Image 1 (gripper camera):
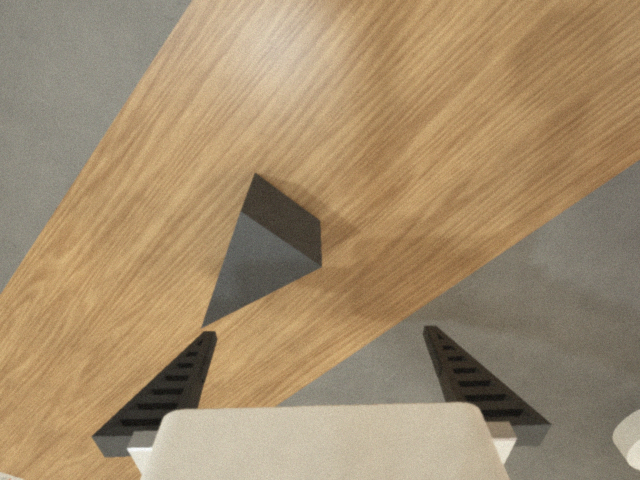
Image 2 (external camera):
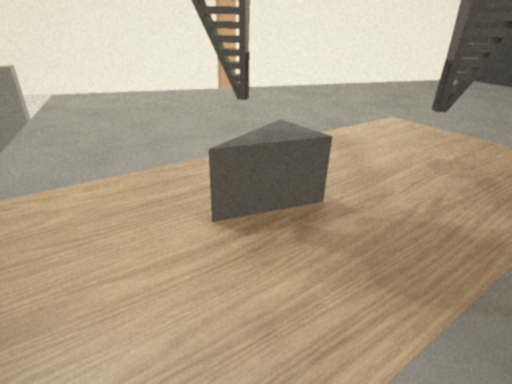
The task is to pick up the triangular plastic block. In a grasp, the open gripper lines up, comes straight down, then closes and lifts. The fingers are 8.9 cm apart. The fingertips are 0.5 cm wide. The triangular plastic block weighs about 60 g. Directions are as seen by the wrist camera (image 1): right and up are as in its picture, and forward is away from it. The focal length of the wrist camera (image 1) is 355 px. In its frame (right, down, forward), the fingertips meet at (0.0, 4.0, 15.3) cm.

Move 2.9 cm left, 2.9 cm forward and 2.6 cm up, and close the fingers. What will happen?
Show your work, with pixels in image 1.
Open fingertips: (176, 270) and (350, 265)
Their height above the table: 2.7 cm
Way in: clear.
The fingers overlap it by 1.7 cm from their tips.
Width at the pads: 2.4 cm
Once gripped, the pads press on it about 20° from head-on.
Weight: about 60 g
Center of mass: (258, 247), 0.9 cm horizontally from the middle of where it's gripped
The pads can hold that.
Answer: It's held firmly, and lifts cleanly.

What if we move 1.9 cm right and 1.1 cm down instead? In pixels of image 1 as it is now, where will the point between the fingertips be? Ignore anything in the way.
(363, 357)

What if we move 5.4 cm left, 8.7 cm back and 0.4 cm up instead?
(28, 432)
